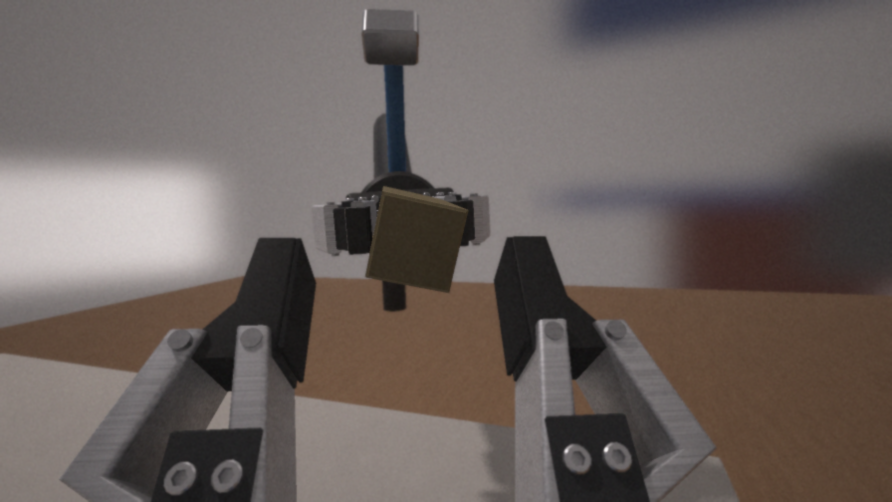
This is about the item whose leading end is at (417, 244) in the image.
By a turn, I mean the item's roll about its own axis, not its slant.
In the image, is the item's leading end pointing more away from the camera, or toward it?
Toward
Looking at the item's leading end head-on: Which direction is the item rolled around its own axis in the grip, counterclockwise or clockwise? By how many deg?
Clockwise, 15.8°
